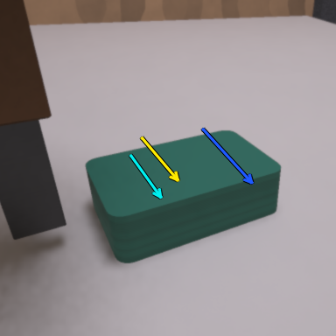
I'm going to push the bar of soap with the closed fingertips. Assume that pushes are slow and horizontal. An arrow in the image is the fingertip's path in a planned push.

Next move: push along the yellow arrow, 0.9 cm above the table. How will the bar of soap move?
It slides along with almost no turn.
